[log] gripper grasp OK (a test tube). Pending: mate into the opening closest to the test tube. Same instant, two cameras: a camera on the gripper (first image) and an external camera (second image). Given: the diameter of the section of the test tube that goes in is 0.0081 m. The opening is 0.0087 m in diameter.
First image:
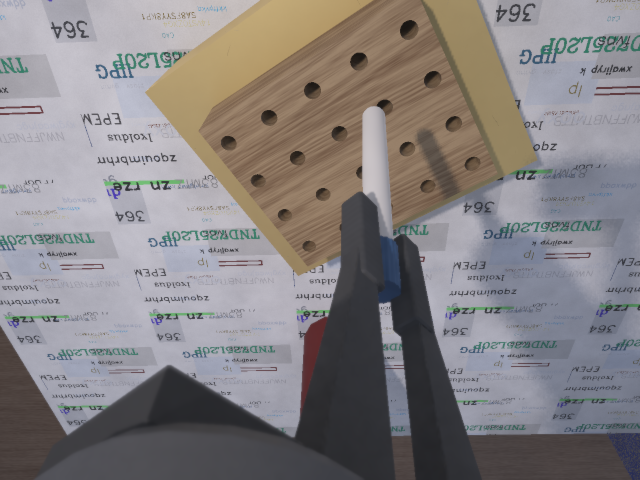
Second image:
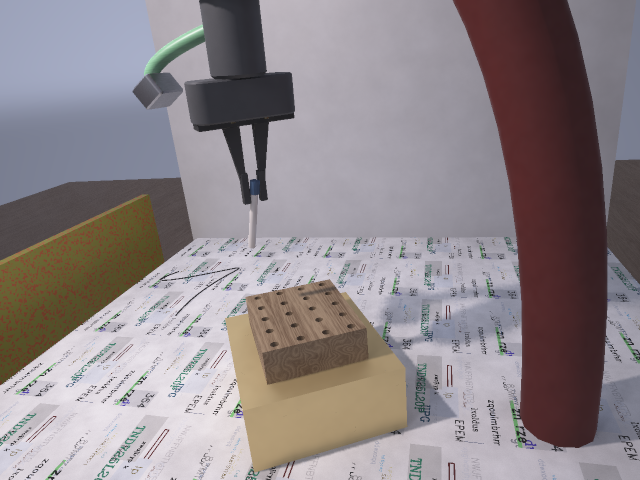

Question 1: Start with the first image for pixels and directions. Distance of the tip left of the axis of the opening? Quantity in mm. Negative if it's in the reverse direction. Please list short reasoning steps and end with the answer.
Tip at (373, 115), opening at (359, 61)
Gap along the axis ≈ 76.4 mm
Pushed straight in, it lands at (360, 60)
Its miss has a component of 1.2 px right
Scale that way ≈ 2.03 px/mm
Offset = 1.2 / 2.03 = 0.6 mm
Answer: -0.6
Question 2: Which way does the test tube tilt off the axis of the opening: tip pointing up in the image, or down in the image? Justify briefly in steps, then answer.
Tip at (373, 115)
30 mm back along its center line: (375, 168)
If it were straight, that would be at (382, 150)
The difference has a component of 19.8 px down in the image
At about 3.0 px/mm, that's 19.8 / 3.0 = 6.6 mm
Its tail end leans asin(6.6 / 30) = 13° that way, so its tip points up in the image
Answer: Up
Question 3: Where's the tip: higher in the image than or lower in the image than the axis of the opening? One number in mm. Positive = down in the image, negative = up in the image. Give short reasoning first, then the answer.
Tip at (373, 115), opening at (359, 61)
Gap along the axis ≈ 76.4 mm
Pushed straight in, it lands at (360, 60)
Its miss has a component of 0.7 px up in the image
Scale that way ≈ 2.12 px/mm
Offset = 0.7 / 2.12 = 0.3 mm
Answer: -0.3
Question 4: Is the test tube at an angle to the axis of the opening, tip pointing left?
No
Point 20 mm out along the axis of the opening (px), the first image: (361, 72)
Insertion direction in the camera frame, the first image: [0.01, -0.57, 0.82]
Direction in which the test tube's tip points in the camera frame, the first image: [0.06, -0.74, 0.67]
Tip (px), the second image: (251, 246)
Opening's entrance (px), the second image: (261, 308)
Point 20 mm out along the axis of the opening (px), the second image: (259, 292)
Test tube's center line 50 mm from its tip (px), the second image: (253, 205)
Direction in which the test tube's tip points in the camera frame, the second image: [-0.11, 0.89, 0.45]
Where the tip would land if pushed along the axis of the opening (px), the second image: (261, 307)
